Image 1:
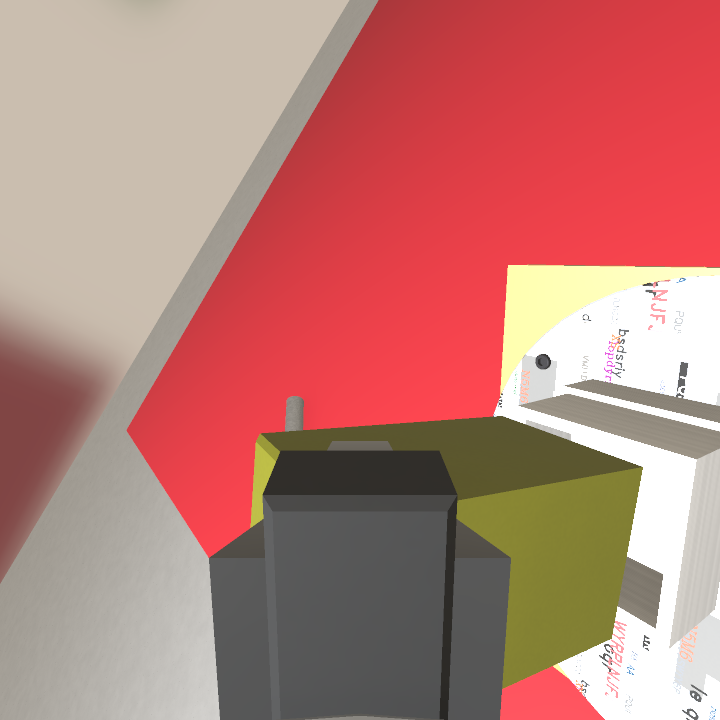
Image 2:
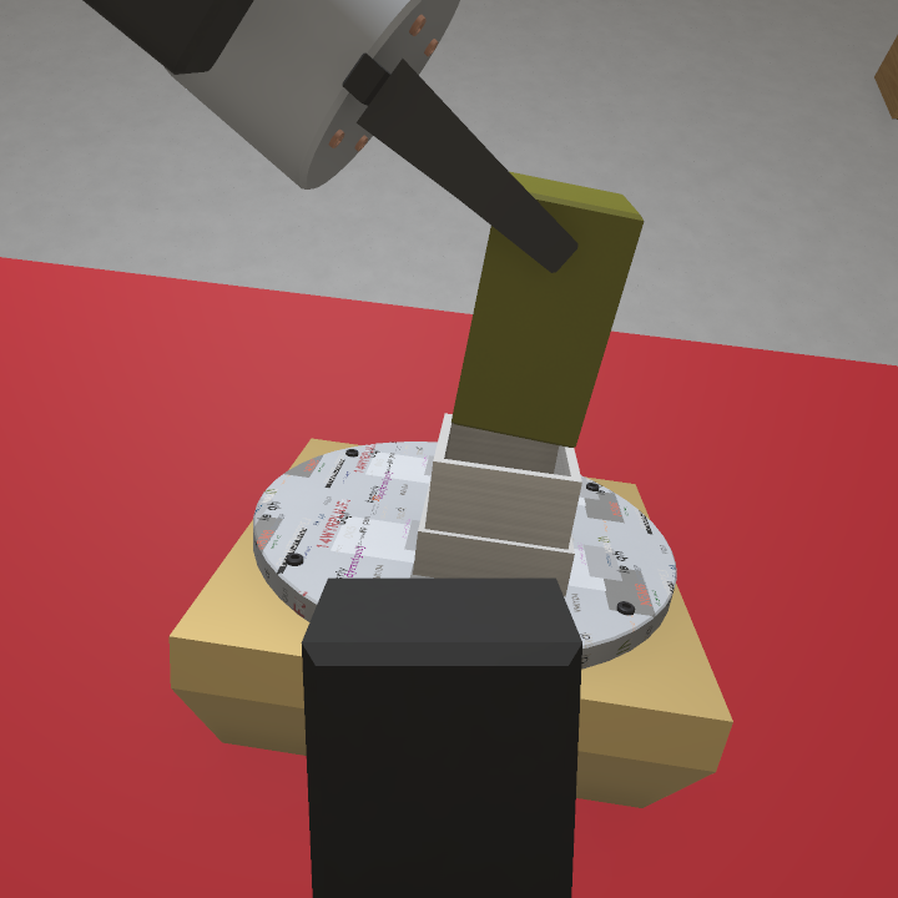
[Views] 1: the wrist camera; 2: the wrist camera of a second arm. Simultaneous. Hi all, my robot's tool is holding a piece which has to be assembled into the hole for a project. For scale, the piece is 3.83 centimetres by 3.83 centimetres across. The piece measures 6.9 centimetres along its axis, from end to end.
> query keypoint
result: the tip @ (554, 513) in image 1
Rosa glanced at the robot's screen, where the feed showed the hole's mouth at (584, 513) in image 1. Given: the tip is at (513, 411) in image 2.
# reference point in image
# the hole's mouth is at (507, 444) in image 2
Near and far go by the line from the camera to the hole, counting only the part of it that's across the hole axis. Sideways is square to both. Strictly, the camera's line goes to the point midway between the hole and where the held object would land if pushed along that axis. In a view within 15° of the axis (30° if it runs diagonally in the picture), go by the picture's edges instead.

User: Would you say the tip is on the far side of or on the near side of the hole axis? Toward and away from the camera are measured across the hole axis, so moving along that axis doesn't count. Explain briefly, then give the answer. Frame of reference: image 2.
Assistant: Image 2: tip at (513, 411), hole at (507, 444)
Image 1: tip at (554, 513), hole at (584, 513)
Let g be the gap along the axis, d the offset away from image 2's camera, and s the offset to the right in image 2
s ≈ 0.2 mm
In image 2 it looks 10.9 mm out along the axis: 0.93 g + 0.36 d = 10.9
In image 1 it looks -2.8 mm across the axis (down is positive): 0.67 d - 0.74 s = -2.8
Solving: g = 13.3 mm, d = -4.0 mm
So: Near side
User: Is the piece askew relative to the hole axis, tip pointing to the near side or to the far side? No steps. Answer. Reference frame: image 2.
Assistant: Far side
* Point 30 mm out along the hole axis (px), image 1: (505, 551)
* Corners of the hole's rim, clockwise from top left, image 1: (525, 419), (678, 468), (655, 629), (516, 546)
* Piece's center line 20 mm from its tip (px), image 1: (493, 527)
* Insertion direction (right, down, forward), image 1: [0.83, -0.11, 0.54]
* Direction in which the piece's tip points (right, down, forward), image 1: [0.86, 0.00, 0.50]
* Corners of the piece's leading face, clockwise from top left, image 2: (463, 380), (564, 400), (570, 448), (454, 424)
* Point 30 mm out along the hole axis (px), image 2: (521, 358)
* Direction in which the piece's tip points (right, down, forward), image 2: [-0.17, 0.87, 0.47]
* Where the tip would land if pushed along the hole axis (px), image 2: (507, 449)
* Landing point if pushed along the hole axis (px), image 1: (586, 499)
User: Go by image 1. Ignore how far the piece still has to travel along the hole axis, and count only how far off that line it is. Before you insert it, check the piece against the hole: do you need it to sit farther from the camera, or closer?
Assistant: Farther
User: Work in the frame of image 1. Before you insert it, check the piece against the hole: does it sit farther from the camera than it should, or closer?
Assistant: Closer
